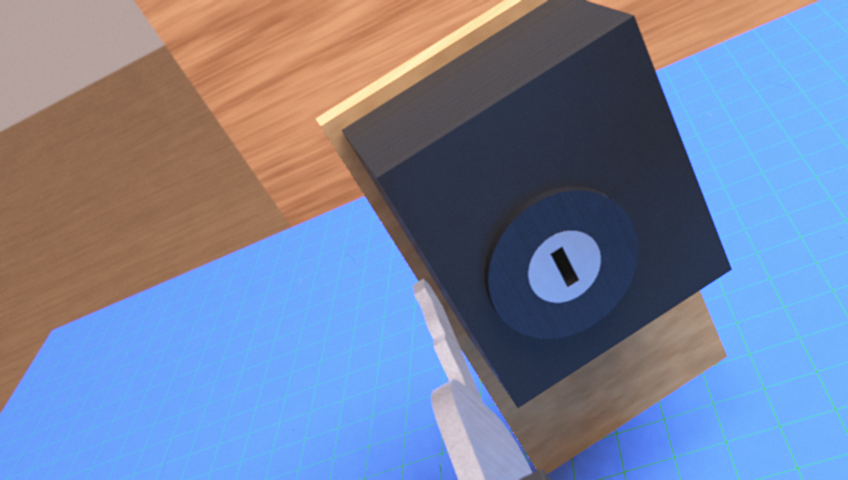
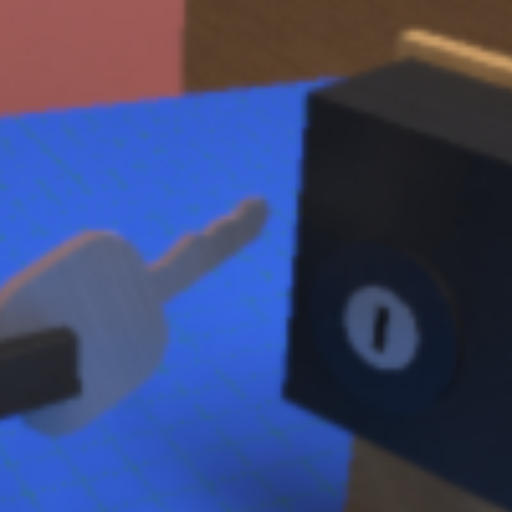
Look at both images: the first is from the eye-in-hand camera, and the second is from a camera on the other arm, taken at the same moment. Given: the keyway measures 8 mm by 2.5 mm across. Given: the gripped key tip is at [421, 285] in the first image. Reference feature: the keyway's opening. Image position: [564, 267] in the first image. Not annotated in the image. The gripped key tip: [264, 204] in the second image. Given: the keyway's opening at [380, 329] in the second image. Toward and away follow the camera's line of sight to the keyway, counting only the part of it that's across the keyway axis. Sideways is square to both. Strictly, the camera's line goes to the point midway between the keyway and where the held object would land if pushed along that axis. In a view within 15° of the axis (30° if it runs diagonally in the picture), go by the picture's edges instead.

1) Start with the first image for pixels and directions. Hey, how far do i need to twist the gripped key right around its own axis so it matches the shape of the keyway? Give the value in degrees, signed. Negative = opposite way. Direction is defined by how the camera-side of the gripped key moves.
6
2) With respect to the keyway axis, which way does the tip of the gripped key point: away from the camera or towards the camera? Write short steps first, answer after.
Tip at [421, 285]
30 mm back along its center line: [485, 442]
If it were straight, that would be at [486, 384]
The difference has a component of 53.5 px away from the camera
At about 5.84 px/mm, that's 53.5 / 5.84 = 9.2 mm
Its tail end leans asin(9.2 / 30) = 18° that way, so its tip points towards the camera
Answer: Towards
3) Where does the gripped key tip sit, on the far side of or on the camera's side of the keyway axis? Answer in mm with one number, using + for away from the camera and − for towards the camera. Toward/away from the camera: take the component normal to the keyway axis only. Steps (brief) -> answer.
The first image: tip at [421, 285], keyway at [564, 267]
The second image: tip at [264, 204], keyway at [380, 329]
Let g be the gap along the axis, d the offset away from the first image's camera, and s the offset to the right in the first image
s ≈ -20.1 mm
In the first image it looks -14.3 mm out along the axis: 0.59 g + 0.8 d + 0.09 s = -14.3
In the second image it looks -25.9 mm across the axis (down is positive): 0.81 d + 0.58 s = -25.9
Solving: g = 2.7 mm, d = -17.6 mm
Answer: -17.6
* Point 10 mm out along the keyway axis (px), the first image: [591, 292]
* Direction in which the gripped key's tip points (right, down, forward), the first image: [-0.30, -0.69, 0.66]
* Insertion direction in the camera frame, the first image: [-0.28, -0.39, 0.88]
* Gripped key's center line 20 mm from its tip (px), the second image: [167, 272]
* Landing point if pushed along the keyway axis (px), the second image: [275, 200]
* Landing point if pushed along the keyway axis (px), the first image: [416, 278]
